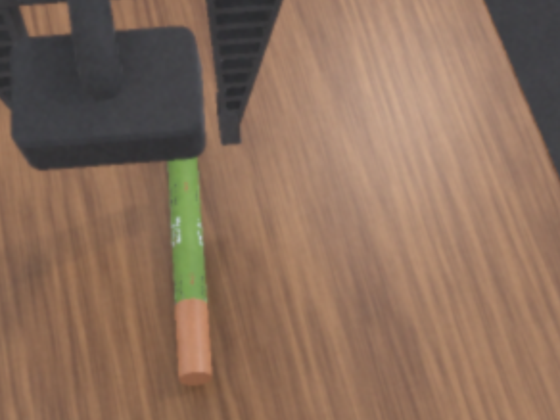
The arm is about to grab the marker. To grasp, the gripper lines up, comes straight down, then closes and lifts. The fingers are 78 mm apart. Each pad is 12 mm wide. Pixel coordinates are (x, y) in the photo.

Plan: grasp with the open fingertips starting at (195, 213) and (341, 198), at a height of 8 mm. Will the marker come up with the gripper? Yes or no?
No
